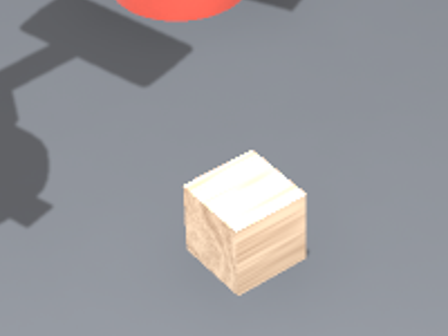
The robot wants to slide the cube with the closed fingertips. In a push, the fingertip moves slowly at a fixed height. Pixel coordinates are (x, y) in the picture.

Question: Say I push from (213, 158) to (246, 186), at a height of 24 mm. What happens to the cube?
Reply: It slides, and turns clockwise by about 15° (seen from above).
